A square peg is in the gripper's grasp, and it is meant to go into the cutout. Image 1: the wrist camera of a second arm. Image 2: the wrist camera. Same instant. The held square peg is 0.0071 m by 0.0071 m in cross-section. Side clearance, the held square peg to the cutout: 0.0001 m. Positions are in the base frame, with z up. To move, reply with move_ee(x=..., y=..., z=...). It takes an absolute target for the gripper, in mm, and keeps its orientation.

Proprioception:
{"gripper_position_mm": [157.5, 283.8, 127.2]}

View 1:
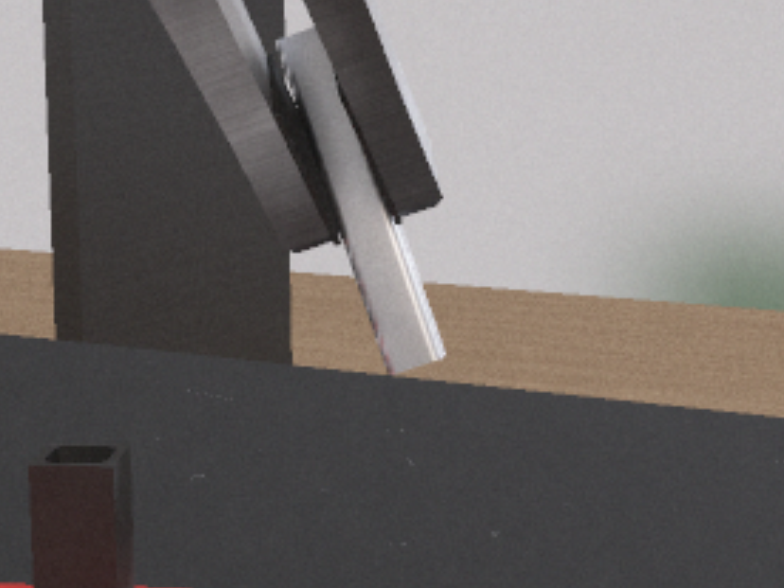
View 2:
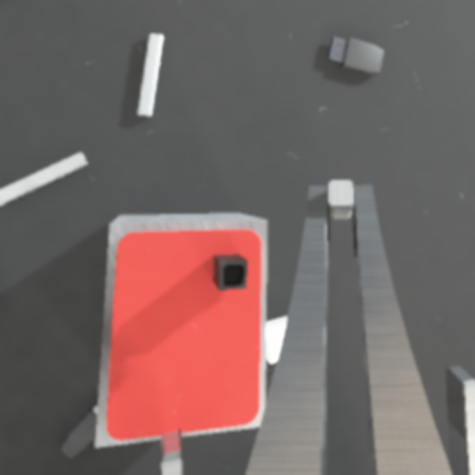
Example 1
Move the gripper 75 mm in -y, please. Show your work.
Now at [157.5, 283.8, 127.2]
Move by [0.0, -75.0, 0.0]
x: 157.5 + 0.0 = 157.5
y: 283.8 - 75.0 = 208.8
z: 127.2 + 0.0 = 127.2
Final answer: move_ee(x=157.5, y=208.8, z=127.2)
